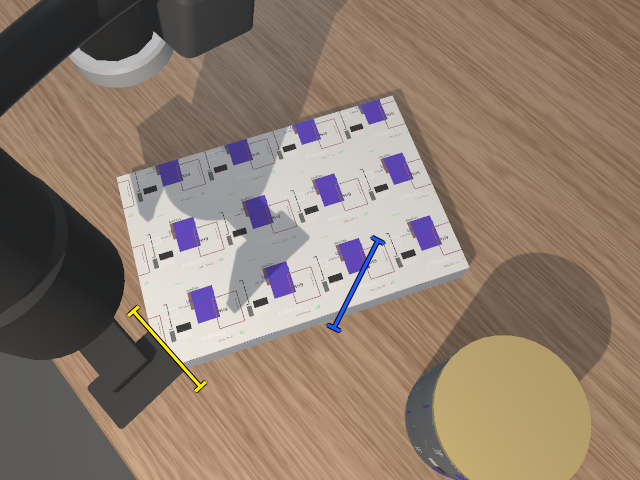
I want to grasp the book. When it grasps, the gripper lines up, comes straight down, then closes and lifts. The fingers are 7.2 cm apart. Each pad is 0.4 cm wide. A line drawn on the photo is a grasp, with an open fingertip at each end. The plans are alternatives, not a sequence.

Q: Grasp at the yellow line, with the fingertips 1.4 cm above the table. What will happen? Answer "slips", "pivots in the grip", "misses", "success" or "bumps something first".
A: slips

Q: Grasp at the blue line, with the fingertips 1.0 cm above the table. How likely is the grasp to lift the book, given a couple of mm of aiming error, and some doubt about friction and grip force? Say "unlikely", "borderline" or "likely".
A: unlikely
